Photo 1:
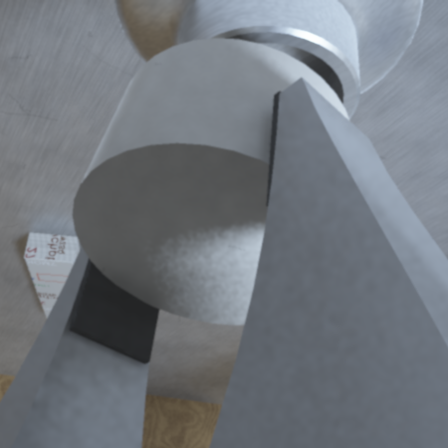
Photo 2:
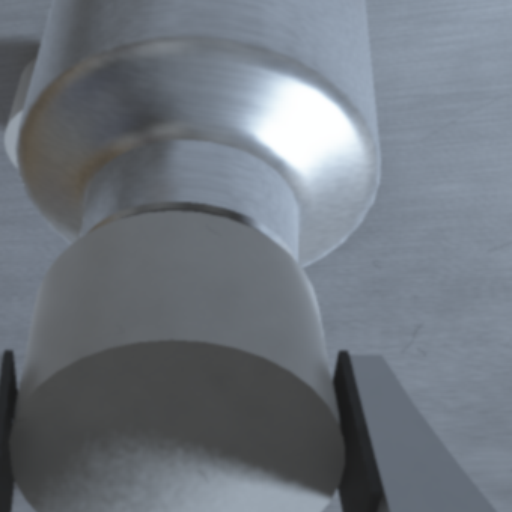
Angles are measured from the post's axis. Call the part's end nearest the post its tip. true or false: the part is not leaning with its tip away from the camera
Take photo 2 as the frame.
false
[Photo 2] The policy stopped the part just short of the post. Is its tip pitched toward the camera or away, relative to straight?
Its tip is pitched away from the camera.
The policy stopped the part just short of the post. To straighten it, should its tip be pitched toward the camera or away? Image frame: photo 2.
Its tip should be pitched toward the camera.
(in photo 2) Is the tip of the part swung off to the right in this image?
No.
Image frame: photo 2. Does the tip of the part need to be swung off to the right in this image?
Yes.
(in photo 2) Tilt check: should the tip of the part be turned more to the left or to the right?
right
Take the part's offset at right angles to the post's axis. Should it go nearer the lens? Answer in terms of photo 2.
No
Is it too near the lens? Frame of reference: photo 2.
Yes
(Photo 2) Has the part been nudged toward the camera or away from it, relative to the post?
Toward it
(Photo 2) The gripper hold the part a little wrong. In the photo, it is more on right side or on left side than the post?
Left side
